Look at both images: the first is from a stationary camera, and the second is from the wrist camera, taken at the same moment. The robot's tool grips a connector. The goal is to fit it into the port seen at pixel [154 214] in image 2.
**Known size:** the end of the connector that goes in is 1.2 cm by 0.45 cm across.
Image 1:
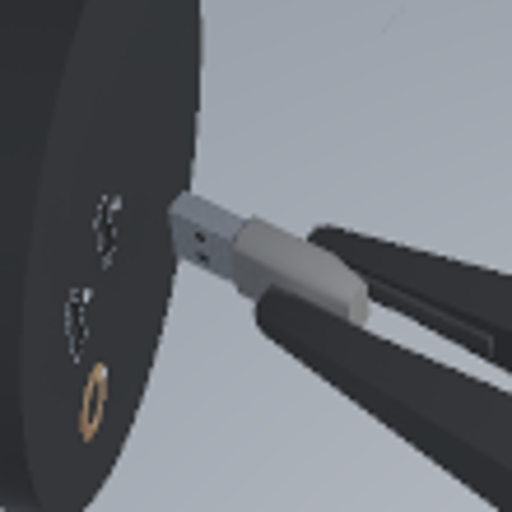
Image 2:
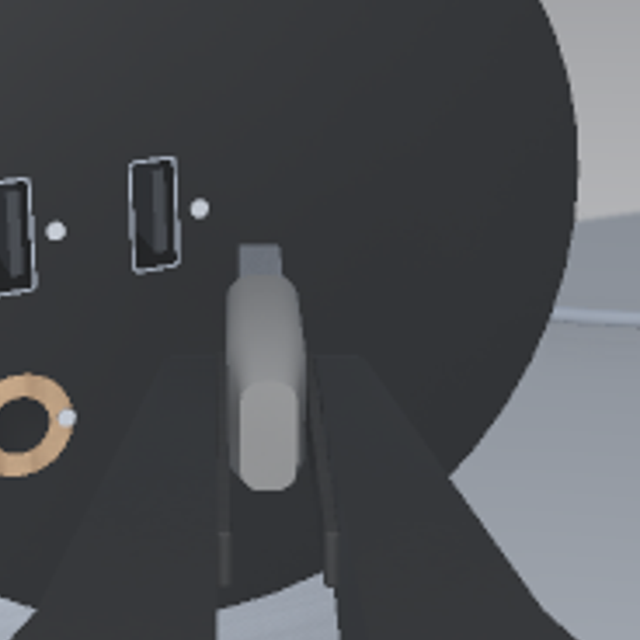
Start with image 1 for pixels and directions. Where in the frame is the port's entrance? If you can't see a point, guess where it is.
(105, 232)

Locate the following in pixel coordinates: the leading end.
(179, 222)

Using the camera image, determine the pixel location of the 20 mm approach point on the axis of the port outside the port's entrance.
(236, 253)

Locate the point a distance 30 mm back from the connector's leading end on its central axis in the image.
(346, 304)

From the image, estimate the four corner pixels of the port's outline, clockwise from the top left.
(104, 196), (114, 242), (105, 268), (96, 223)

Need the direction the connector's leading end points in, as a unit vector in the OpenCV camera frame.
[-0.85, -0.39, 0.36]

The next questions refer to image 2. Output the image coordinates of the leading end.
(258, 297)

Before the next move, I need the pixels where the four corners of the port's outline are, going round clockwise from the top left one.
(130, 164), (172, 158), (176, 263), (135, 270)

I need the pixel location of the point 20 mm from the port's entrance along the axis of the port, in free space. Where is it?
(215, 281)

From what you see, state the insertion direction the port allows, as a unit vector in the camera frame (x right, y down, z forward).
[-0.34, -0.19, 0.92]

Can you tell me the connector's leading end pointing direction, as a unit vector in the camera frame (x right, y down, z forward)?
[0.00, -0.19, 0.98]

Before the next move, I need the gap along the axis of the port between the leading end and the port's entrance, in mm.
8 mm

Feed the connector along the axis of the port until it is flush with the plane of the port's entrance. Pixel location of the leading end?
(231, 269)

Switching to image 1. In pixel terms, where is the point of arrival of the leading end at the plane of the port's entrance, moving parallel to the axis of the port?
(127, 213)

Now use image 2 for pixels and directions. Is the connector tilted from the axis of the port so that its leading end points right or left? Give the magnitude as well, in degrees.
Right, 20°

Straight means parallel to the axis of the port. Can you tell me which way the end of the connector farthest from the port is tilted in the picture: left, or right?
Left

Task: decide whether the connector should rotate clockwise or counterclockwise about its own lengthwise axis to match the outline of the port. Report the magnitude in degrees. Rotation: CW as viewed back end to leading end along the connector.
Counterclockwise, 2°

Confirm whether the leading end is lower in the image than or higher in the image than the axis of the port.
Lower

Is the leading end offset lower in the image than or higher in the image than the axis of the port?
Lower

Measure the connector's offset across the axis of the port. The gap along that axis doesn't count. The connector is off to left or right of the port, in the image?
Right

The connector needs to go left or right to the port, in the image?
Left

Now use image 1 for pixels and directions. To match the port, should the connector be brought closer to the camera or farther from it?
Closer

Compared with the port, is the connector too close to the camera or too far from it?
Too far
